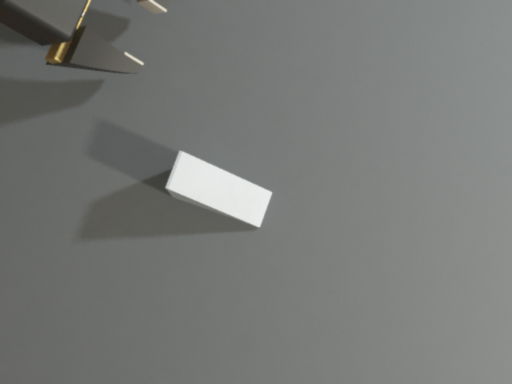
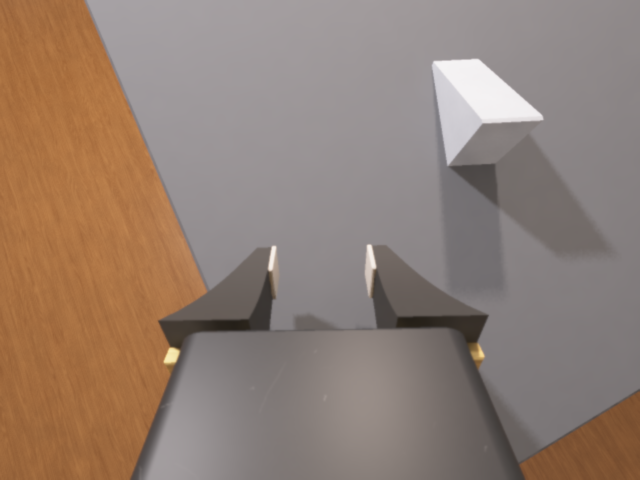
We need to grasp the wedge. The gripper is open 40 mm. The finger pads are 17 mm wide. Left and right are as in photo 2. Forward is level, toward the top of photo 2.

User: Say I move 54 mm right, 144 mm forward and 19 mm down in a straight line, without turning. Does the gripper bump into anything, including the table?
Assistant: Yes
